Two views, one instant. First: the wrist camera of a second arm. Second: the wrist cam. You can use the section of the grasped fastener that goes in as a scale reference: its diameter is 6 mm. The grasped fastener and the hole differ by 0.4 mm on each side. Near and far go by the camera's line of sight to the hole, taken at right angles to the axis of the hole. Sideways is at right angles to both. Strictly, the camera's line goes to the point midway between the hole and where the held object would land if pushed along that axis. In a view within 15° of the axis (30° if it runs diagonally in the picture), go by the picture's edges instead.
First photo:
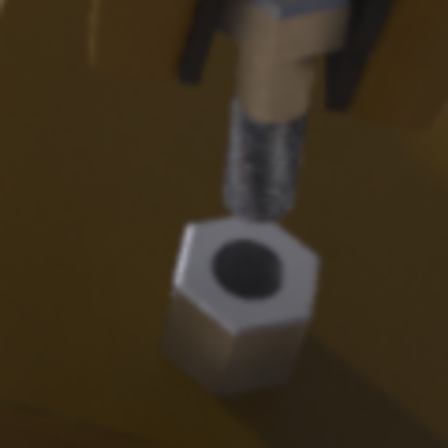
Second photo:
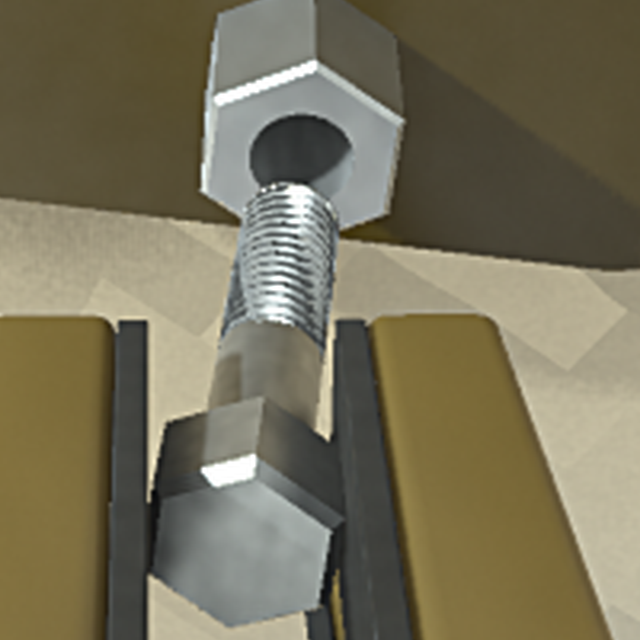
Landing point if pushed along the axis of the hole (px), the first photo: [241, 257]
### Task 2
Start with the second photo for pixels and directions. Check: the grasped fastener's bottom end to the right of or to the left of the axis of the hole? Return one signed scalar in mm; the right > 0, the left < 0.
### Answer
-0.7
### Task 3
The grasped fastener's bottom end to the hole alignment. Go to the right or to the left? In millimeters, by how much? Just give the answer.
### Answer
Right, 0.7 mm
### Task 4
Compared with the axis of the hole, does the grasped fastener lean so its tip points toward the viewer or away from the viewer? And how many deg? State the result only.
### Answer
0 degrees
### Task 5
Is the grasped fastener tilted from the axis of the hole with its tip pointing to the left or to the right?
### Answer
Right
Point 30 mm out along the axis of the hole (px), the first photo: [317, 43]
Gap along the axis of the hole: 8.8 mm
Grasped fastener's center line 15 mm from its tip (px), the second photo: [266, 382]
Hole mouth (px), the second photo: [301, 159]
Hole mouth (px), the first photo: [248, 269]
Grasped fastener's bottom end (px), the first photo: [258, 199]
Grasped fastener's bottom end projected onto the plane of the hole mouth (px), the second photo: [290, 142]
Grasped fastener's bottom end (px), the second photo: [291, 222]
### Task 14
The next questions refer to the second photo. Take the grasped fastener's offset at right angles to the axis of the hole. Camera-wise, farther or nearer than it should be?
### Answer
Nearer
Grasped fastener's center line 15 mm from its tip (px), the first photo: [273, 82]
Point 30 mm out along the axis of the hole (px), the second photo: [307, 483]
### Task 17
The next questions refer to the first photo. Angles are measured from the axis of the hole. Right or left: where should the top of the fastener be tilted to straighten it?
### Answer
right
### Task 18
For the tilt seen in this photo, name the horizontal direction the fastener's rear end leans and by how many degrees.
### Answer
Left, 5°
